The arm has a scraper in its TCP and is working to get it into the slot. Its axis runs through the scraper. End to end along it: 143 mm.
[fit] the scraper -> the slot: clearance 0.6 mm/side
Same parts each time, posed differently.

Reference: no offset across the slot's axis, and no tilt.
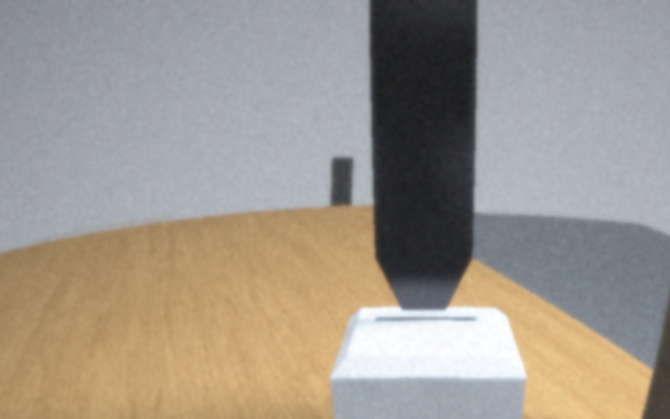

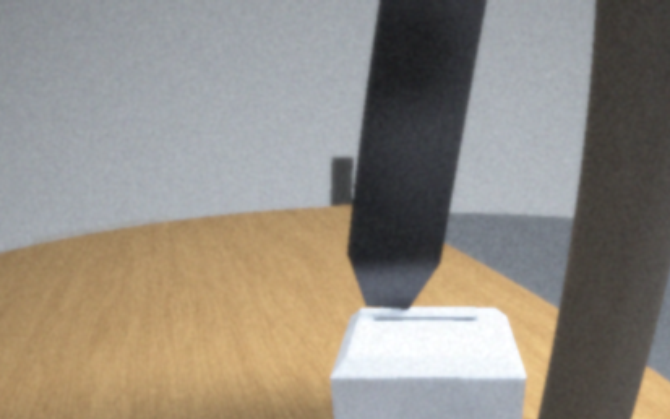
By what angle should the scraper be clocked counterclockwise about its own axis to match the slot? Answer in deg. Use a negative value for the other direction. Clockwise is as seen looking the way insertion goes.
-6
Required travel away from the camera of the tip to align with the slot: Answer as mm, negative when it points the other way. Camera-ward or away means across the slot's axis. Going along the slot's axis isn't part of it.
-2.6
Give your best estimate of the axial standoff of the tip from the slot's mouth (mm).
0.6 mm

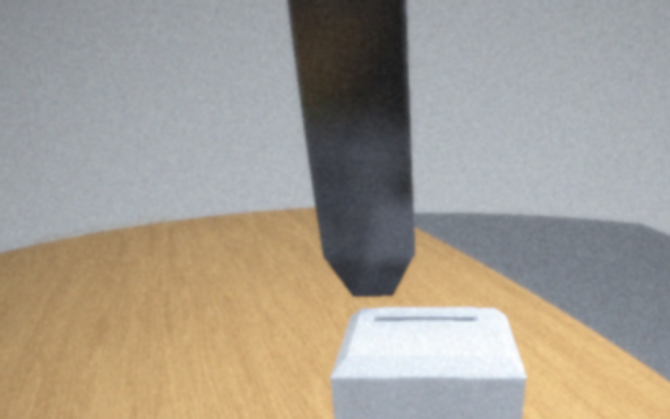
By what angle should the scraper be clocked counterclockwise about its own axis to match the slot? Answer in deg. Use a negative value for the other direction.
+1
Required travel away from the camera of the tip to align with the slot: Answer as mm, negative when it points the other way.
-7.2
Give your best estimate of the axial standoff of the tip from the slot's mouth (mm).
1.1 mm

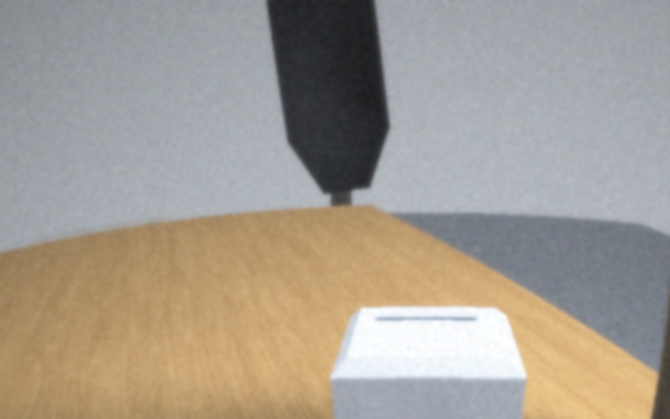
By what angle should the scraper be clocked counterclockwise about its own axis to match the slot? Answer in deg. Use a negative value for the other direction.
0
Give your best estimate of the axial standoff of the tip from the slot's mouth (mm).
18.6 mm

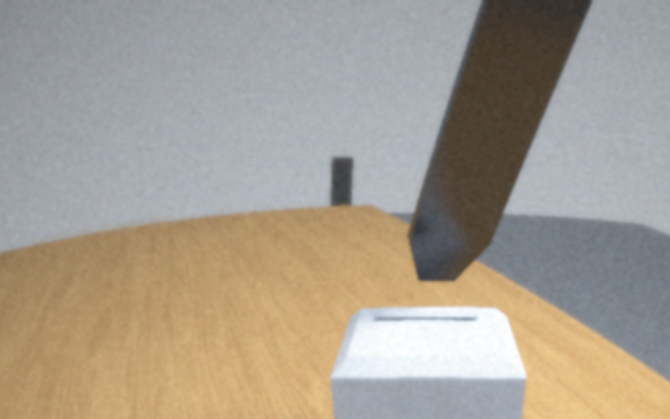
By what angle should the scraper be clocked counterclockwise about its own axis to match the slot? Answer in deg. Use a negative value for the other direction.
-21
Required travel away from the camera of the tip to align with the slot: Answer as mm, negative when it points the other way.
-11.4
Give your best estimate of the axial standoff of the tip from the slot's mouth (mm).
2.2 mm

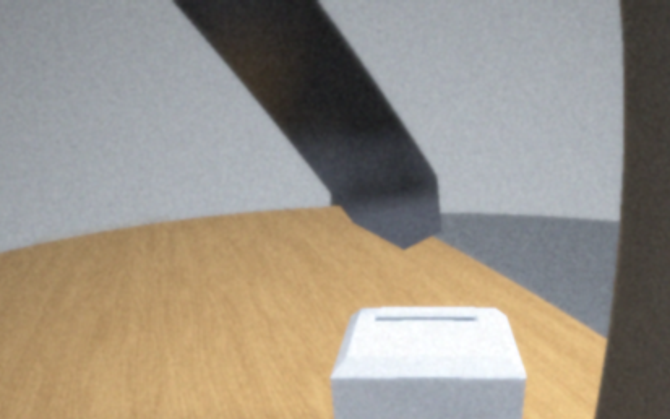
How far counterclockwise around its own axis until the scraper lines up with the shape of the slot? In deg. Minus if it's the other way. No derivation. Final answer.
0
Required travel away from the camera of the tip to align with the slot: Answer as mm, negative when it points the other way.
-4.8
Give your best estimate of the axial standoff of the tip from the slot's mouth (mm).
10.4 mm

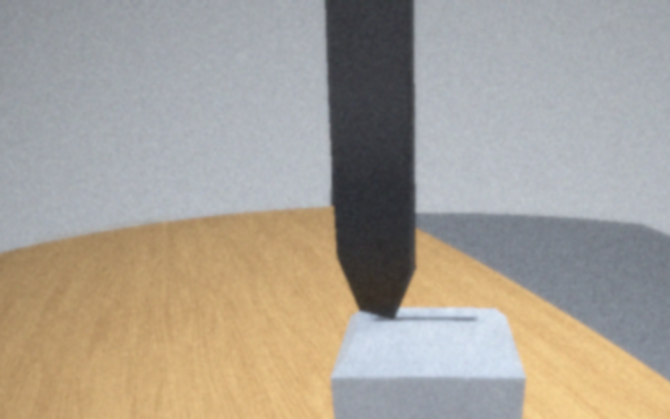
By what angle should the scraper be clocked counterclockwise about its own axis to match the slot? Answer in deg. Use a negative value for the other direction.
+36
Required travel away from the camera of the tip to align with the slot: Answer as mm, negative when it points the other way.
-0.9
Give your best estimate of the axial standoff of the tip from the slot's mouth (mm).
0.2 mm

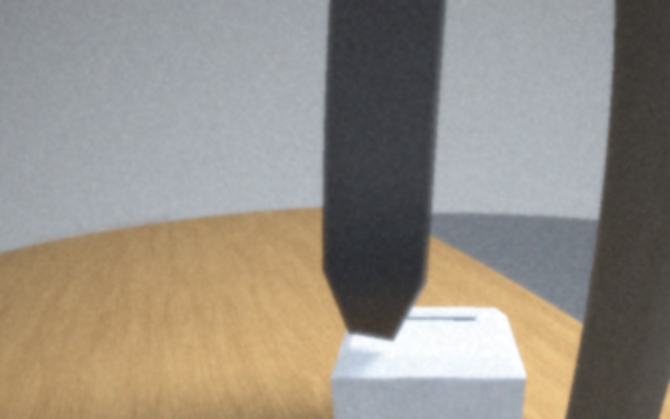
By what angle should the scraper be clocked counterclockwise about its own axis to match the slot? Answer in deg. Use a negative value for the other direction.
+22
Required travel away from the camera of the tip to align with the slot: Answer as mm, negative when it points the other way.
+11.2
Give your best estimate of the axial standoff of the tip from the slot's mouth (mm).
1.6 mm
